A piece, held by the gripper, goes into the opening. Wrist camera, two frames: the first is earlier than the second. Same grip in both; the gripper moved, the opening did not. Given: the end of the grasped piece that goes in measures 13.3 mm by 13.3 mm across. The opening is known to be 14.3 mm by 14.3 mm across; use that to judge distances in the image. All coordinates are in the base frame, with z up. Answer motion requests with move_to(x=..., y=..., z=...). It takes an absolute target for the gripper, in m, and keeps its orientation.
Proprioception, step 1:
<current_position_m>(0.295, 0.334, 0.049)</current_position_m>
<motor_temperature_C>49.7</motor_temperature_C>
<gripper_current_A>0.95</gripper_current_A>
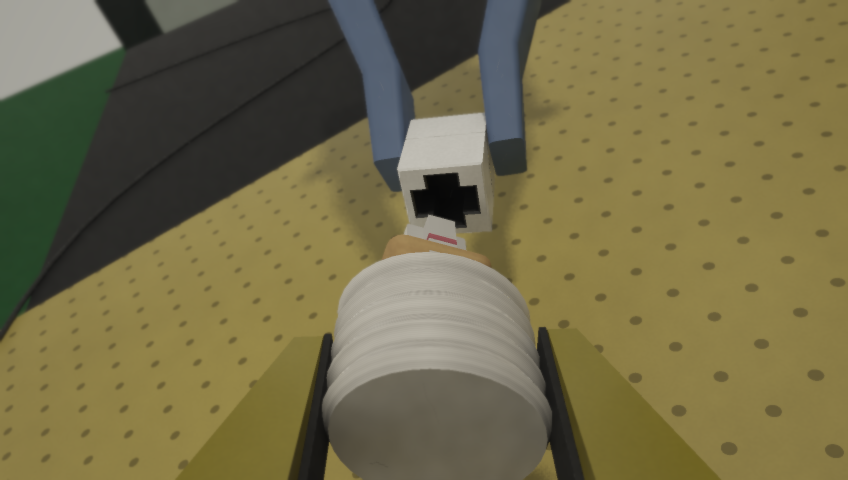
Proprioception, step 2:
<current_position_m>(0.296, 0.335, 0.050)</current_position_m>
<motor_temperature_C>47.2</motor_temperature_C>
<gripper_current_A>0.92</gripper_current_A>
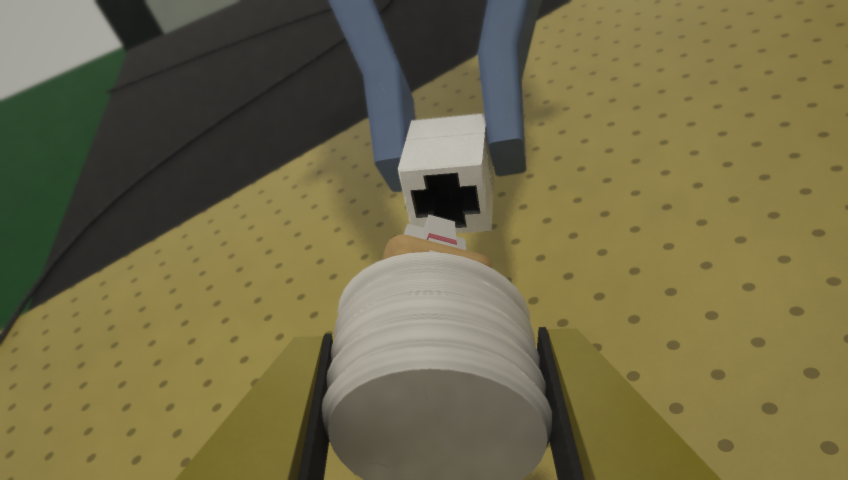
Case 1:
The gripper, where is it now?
(0.296, 0.335, 0.050)
